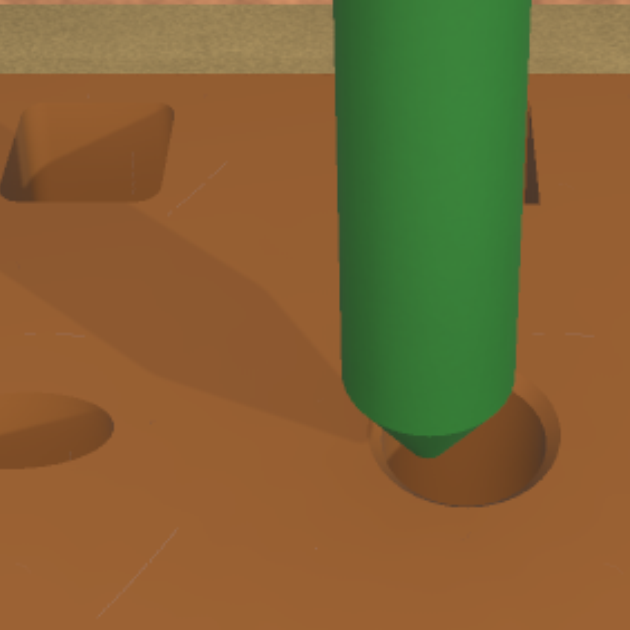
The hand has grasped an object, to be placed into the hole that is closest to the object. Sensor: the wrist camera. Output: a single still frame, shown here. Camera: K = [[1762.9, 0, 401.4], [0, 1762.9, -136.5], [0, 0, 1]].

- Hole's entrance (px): (463, 429)
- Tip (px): (427, 443)
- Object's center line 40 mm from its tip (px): (431, 113)
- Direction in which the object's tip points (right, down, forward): [0.00, 0.87, 0.49]
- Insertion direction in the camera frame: [0.00, 0.87, 0.49]
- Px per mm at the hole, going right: 9.9
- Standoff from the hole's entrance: 4 mm
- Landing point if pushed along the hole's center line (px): (427, 470)
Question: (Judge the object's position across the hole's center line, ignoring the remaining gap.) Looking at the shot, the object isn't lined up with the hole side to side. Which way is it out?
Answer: Left
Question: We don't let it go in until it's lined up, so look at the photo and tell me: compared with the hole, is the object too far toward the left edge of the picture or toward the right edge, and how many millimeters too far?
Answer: Toward the left edge, 4 mm
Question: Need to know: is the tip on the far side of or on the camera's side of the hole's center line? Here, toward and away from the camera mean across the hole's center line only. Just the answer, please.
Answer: Camera's side
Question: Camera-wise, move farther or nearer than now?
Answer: Farther
